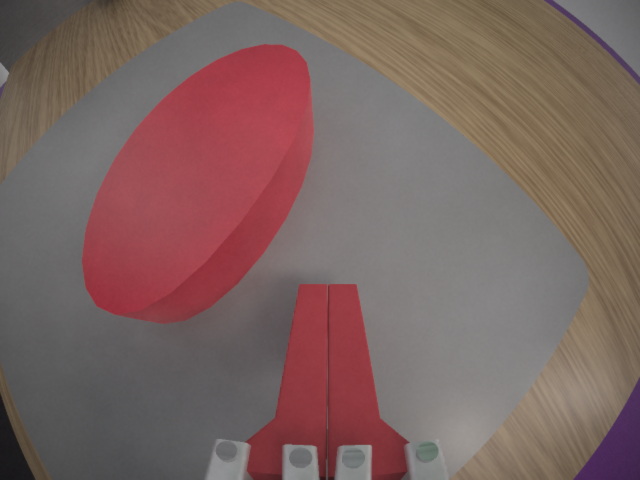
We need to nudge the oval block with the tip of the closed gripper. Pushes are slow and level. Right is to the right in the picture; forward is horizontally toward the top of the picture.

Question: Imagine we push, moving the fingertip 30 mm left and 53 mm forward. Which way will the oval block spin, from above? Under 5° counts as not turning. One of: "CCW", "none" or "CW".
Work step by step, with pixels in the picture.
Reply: The push goes from [327, 308] to [256, 182].
In the picture, it goes mostly up.
The center of mass is at [207, 170]. Projected to the push's height, it's at [214, 180].
The push's line passes right of the center of mass.
Pushing up, right of the center of mass, turns it counterclockwise.
Answer: CCW

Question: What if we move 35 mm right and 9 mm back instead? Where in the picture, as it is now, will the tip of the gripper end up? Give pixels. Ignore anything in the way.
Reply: [421, 329]

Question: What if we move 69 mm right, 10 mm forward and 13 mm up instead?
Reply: [511, 267]

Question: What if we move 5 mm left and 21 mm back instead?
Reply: [313, 366]

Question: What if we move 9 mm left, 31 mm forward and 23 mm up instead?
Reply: [298, 201]

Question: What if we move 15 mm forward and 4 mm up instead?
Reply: [327, 265]

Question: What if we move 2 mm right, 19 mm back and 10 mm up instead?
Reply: [334, 360]
